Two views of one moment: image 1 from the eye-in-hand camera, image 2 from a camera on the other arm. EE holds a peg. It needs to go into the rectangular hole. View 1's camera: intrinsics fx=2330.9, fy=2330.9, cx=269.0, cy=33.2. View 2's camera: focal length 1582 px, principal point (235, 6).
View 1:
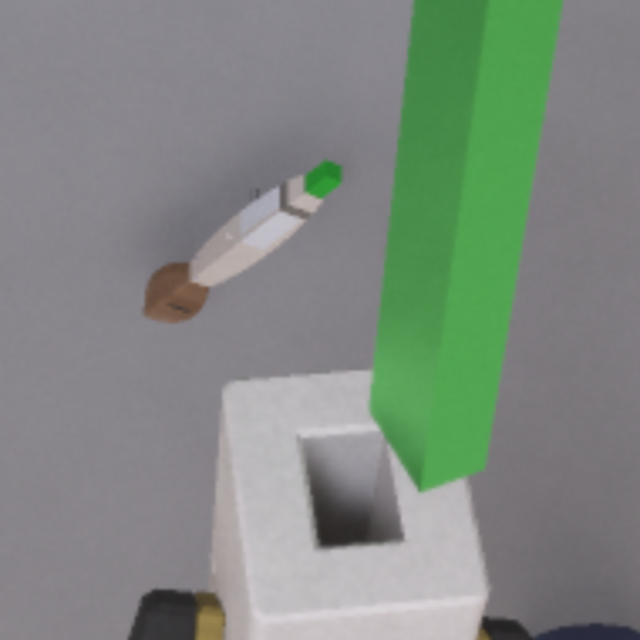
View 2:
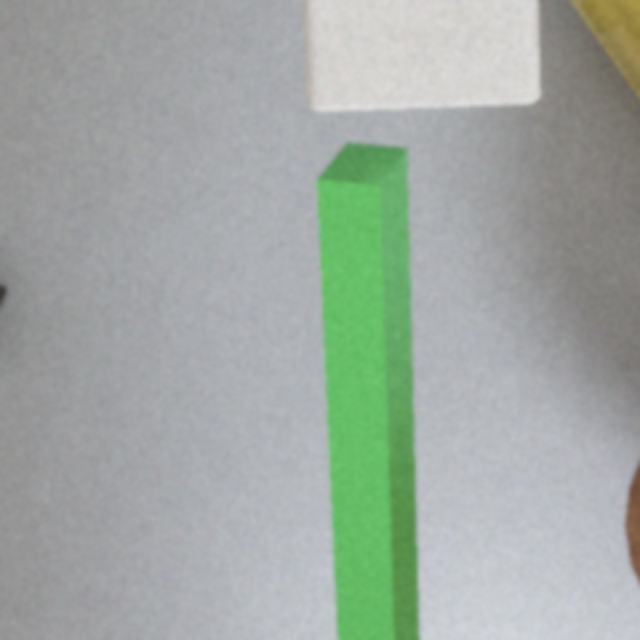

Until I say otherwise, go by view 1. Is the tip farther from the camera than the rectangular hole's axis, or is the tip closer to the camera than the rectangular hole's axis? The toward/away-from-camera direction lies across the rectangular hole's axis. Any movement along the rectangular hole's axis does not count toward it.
farther
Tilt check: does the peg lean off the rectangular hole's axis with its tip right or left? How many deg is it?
2.2 degrees right
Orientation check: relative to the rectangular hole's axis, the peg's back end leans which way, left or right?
left
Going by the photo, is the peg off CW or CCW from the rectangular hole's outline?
It's off 17.5° CCW.
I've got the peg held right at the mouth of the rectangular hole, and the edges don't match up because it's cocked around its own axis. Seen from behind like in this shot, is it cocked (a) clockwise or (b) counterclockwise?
b
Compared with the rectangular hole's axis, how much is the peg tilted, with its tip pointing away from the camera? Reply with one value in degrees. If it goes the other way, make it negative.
-8.2
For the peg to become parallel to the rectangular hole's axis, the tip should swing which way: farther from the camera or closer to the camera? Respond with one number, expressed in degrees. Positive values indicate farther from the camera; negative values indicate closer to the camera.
8.2
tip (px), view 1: (425, 439)
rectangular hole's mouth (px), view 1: (352, 485)
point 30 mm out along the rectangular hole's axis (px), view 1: (391, 246)
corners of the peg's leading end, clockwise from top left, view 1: (368, 410), (431, 388), (484, 469), (420, 493)
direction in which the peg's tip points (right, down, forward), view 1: [-0.04, 0.74, 0.67]
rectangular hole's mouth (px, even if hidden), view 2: (418, 81)
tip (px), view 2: (362, 163)
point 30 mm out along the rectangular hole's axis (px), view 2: (432, 447)
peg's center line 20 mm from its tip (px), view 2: (370, 389)
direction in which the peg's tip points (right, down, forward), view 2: [-0.06, -0.95, -0.30]
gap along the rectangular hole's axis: 6.3 mm
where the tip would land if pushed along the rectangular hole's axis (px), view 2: (359, 84)
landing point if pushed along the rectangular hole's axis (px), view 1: (416, 484)
